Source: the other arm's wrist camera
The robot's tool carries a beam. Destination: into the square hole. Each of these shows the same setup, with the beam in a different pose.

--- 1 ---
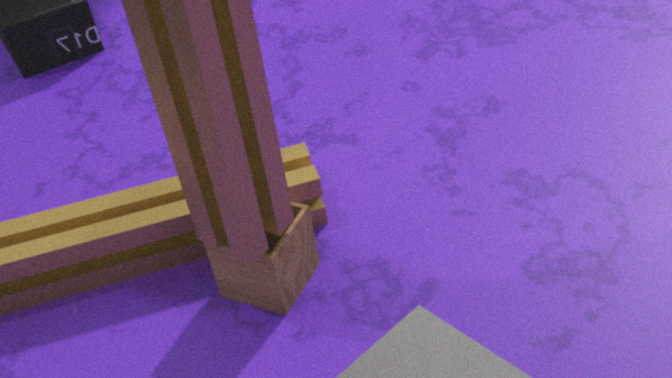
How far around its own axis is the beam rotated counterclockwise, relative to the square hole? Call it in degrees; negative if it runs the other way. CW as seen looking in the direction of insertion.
-9

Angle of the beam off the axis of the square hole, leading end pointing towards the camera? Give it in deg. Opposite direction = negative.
-4

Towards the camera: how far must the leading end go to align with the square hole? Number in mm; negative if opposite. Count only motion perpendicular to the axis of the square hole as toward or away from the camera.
-5.1
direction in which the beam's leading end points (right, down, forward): [0.04, 0.64, 0.77]

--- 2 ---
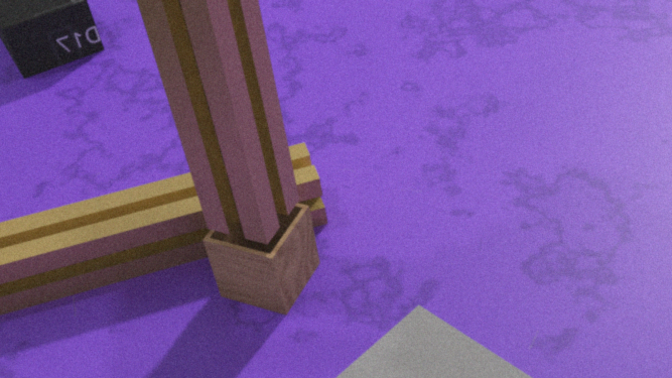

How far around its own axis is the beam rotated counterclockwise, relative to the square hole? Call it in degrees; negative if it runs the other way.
0

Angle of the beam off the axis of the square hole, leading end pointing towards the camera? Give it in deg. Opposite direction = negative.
0

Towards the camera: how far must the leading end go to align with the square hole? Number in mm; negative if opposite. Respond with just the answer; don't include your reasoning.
0.0
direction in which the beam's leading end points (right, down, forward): [0.07, 0.69, 0.73]

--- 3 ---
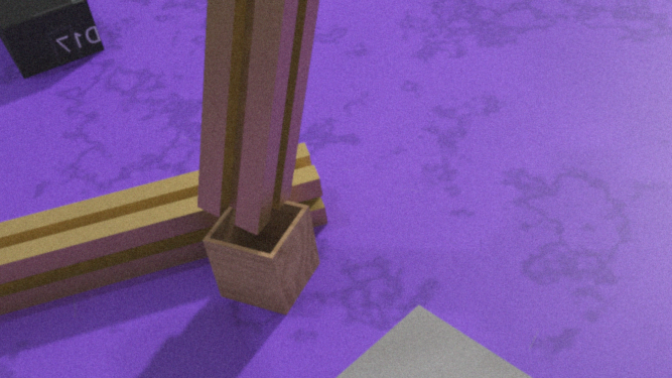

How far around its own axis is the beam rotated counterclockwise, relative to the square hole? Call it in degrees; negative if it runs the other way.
-1

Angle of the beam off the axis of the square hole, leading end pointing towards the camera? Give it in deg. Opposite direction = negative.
-5

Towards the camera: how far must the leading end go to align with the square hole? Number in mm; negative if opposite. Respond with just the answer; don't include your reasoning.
4.4
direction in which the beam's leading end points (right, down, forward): [-0.20, 0.66, 0.72]

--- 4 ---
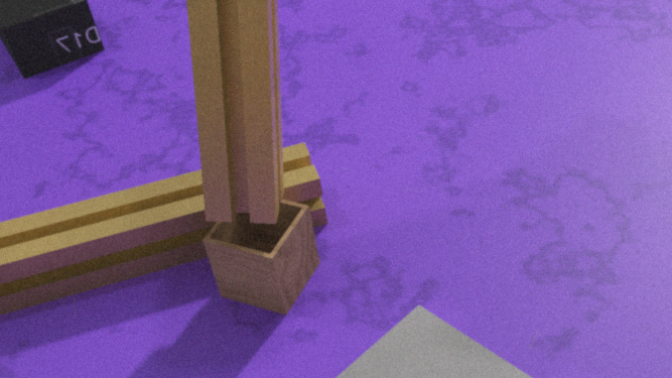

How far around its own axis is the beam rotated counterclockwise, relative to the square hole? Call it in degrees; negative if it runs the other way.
23

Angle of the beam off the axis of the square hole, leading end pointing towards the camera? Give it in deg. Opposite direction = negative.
11

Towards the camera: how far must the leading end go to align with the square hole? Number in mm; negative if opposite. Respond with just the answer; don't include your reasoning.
1.1
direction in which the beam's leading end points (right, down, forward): [-0.04, 0.83, 0.55]

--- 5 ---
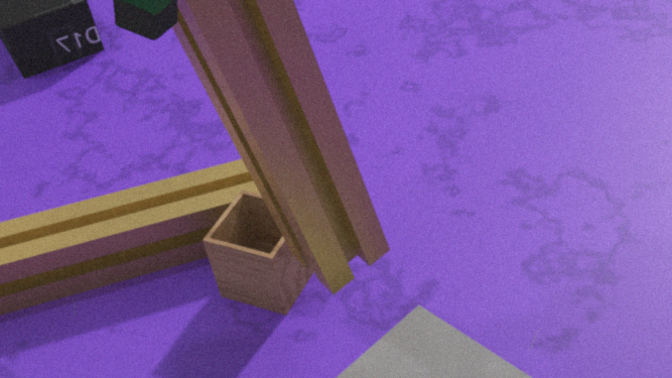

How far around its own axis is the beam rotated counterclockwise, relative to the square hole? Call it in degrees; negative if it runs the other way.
-29

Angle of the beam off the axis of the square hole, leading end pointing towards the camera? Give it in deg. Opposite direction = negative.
-5

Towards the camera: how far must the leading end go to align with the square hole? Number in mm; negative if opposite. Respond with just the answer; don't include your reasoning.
-26.3
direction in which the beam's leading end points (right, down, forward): [0.22, 0.58, 0.78]

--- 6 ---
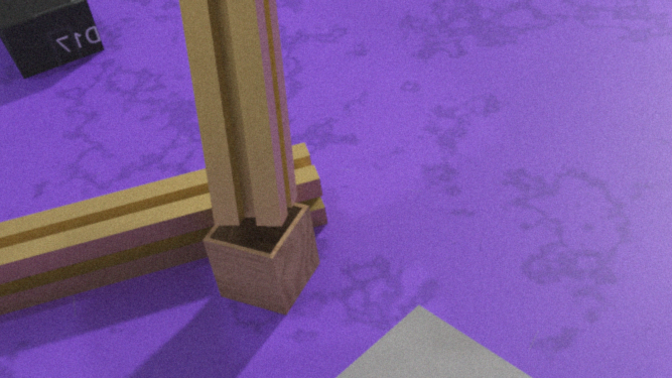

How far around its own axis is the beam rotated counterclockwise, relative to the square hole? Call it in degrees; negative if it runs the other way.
17

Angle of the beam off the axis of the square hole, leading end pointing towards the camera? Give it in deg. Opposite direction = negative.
16

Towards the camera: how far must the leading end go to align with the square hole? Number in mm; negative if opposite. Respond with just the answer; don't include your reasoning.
1.6
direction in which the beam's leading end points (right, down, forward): [0.04, 0.87, 0.49]

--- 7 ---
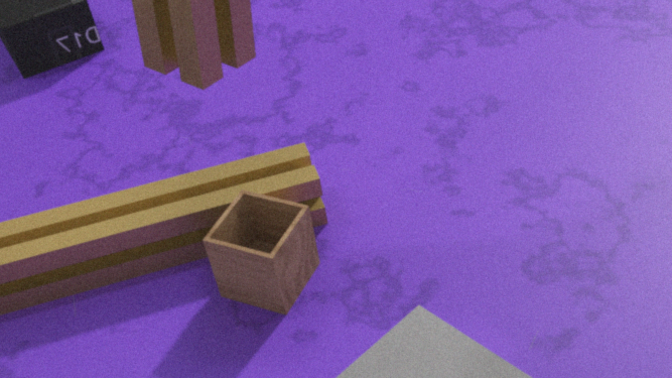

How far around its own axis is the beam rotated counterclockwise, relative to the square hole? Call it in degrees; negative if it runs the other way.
-10

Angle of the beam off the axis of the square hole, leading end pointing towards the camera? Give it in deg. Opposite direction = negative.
3

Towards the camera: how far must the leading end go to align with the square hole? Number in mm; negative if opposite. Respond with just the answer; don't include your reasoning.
3.2
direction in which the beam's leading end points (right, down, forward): [-0.02, 0.74, 0.67]

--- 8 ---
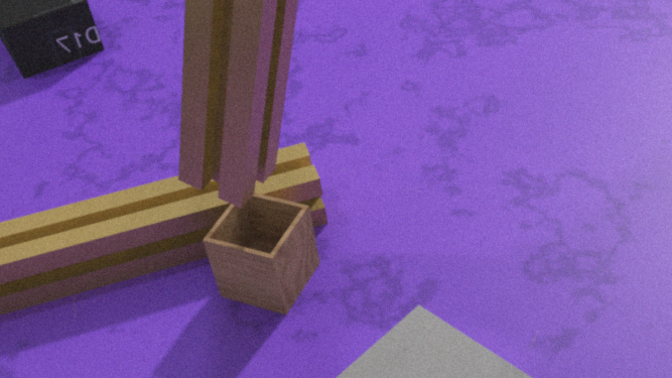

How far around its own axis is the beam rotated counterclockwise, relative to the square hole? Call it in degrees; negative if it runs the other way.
0

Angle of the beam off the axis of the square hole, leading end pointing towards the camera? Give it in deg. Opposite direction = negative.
-5

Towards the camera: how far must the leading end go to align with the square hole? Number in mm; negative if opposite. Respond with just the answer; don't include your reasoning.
3.2
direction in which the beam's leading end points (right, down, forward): [-0.21, 0.67, 0.72]
